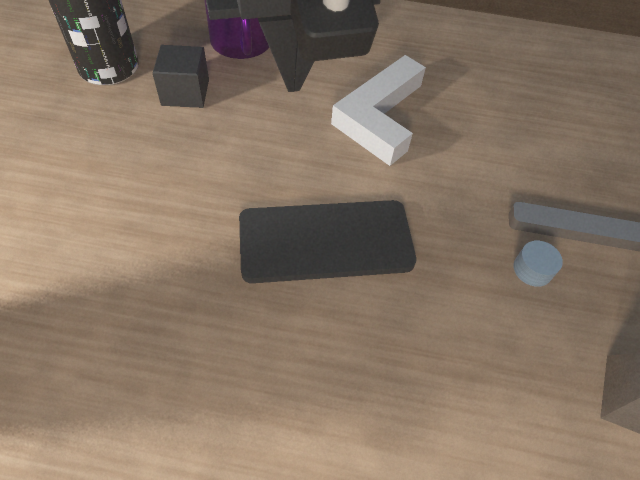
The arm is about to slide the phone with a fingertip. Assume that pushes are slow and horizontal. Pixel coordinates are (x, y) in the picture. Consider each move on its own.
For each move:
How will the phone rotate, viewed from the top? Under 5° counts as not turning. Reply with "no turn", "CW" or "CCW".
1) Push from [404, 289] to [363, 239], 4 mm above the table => CCW
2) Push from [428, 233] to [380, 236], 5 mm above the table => no turn
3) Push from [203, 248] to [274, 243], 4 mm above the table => no turn
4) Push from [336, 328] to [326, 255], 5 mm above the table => no turn
